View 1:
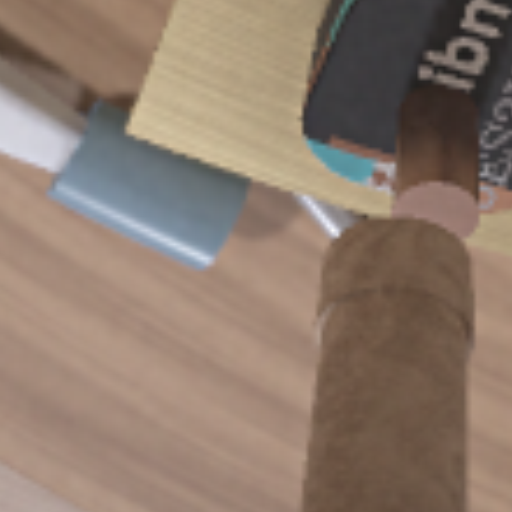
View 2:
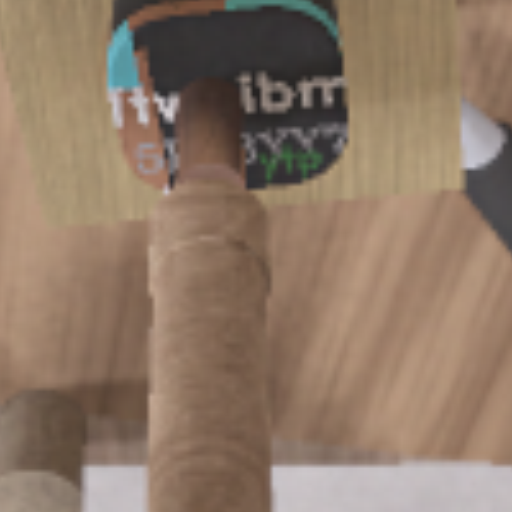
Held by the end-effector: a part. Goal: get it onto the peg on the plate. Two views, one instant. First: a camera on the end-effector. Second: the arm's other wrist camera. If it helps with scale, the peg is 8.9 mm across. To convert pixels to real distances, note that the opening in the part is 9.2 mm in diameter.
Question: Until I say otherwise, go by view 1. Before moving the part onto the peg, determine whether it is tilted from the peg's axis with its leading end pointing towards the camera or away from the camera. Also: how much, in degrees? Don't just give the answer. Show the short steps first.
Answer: Leading end at [397, 268]
20 mm back along its center line: [390, 411]
If it were straight, that would be at [390, 411]
The difference has a component of 0.0 px away from the camera
At about 7.58 px/mm, that's 0.0 / 7.58 = 0.0 mm
Its rear end leans asin(0.0 / 20) = 0° that way
Answer: 0°
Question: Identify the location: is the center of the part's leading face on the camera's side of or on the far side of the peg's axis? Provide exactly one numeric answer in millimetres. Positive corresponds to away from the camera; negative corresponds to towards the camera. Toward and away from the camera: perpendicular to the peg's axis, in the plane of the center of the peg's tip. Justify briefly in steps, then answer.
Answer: View 1: leading end at [397, 268], peg at [436, 215]
View 2: leading end at [209, 223], peg at [210, 191]
Let g be the gap along the axis, d the offset away from view 1's camera, and s the offset to the right in view 1
s ≈ -3.5 mm
In view 1 it looks 5.5 mm out along the axis: 0.62 g + 0.78 d + 0.01 s = 5.5
In view 2 it looks -0.1 mm across the axis (right is positive): -0.9 d + 0.44 s = -0.1
Solving: g = 10.9 mm, d = -1.6 mm
Answer: -1.6
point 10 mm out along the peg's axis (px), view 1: [435, 275]
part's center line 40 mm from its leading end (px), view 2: [209, 476]
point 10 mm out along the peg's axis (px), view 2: [210, 242]
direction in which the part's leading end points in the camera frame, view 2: [0.01, -0.71, 0.70]
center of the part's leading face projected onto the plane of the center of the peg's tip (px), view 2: [209, 166]
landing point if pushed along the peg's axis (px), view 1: [401, 201]
